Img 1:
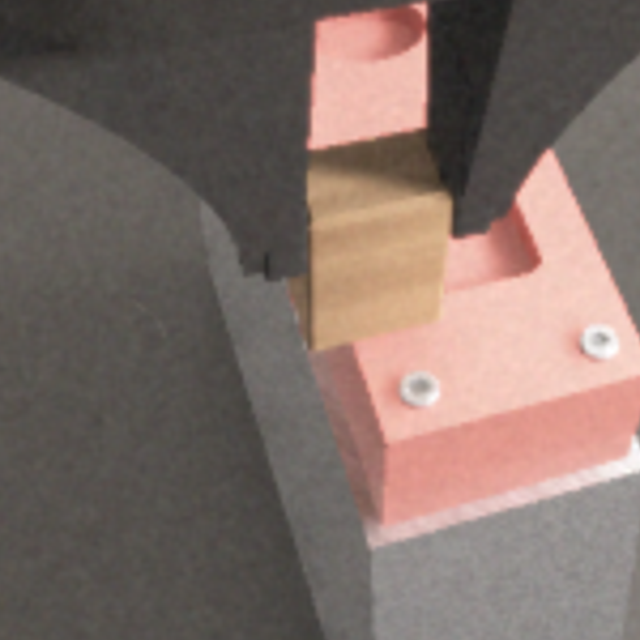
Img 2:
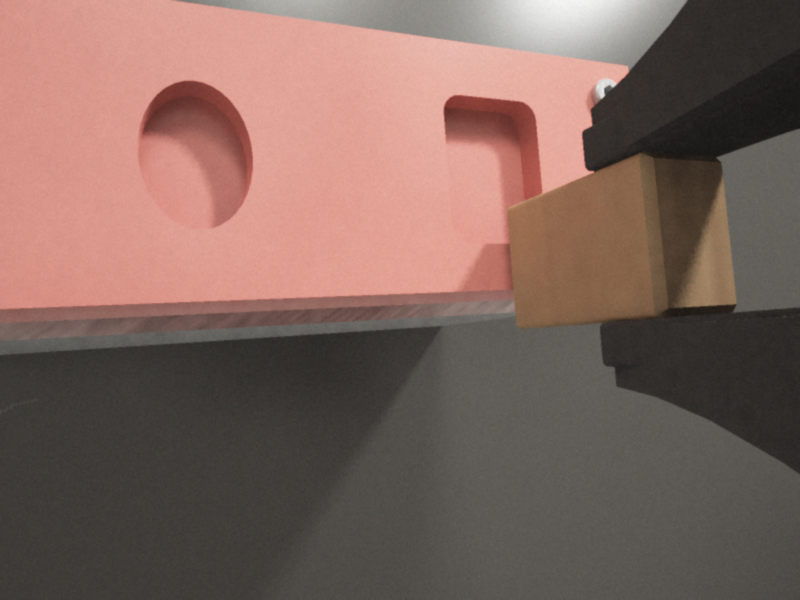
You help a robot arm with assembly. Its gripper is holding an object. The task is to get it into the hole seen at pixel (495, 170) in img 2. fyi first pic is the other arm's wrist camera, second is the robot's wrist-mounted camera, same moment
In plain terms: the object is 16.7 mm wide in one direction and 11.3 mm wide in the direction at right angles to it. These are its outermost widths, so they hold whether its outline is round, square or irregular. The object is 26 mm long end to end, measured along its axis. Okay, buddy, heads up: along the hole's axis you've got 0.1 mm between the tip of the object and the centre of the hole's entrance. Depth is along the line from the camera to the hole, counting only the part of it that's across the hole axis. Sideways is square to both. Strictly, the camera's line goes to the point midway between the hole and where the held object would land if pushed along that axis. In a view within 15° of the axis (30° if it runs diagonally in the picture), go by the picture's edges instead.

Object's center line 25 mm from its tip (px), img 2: (688, 234)

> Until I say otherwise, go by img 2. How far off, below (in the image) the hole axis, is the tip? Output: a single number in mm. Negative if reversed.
15.0
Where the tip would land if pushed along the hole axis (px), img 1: (364, 304)

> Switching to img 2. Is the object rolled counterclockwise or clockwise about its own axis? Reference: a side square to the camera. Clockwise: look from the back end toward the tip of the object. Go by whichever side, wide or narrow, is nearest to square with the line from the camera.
Clockwise
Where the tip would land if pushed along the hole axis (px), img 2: (541, 267)
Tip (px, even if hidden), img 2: (541, 267)
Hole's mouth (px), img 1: (453, 242)
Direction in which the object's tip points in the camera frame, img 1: [-0.13, 0.61, 0.78]
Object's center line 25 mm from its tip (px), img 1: (367, 177)
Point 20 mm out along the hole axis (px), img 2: (594, 117)

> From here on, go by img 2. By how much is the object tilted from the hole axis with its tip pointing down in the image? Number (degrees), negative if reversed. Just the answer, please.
0

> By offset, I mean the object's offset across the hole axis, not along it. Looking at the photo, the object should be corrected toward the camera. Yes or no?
Yes

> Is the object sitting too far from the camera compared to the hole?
Yes
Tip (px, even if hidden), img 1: (364, 303)

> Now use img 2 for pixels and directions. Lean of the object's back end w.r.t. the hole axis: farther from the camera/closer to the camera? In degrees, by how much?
0 deg
